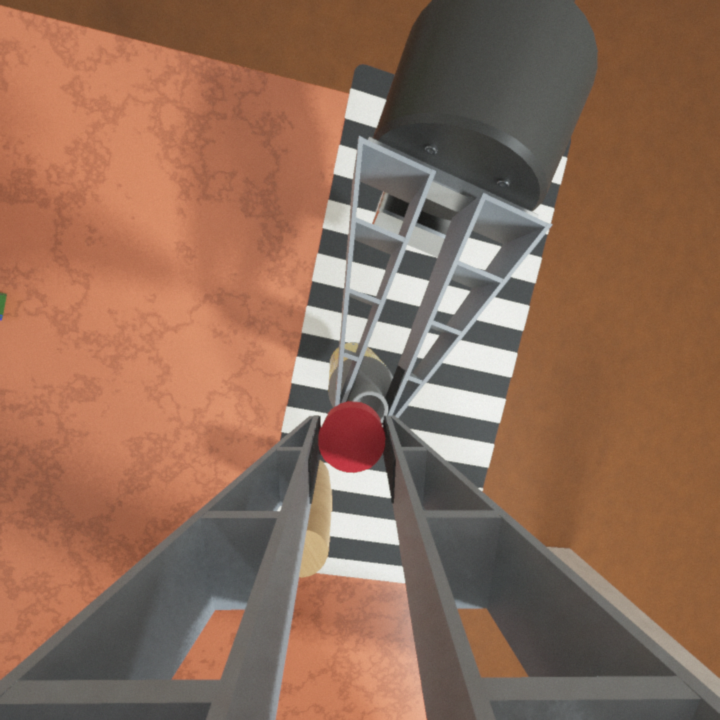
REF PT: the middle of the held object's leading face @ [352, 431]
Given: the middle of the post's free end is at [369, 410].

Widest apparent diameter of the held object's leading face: 61 px
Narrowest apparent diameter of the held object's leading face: 59 px
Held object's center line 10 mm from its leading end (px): [351, 438]
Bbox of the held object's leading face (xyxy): [322, 401, 382, 460]
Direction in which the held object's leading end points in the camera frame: [0.01, -0.07, 1.00]
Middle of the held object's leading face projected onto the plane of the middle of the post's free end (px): [349, 410]
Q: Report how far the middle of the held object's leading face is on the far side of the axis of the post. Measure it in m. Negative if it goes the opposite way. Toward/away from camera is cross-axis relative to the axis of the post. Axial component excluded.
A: -0.0024
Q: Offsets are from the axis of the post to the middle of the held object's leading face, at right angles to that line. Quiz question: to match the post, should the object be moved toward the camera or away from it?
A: Away from it
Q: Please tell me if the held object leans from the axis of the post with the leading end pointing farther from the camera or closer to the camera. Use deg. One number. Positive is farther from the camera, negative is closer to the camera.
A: 7
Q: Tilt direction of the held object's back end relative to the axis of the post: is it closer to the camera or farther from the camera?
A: Closer
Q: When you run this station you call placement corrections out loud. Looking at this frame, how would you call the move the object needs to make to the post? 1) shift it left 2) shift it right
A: 2
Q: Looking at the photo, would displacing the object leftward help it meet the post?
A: No
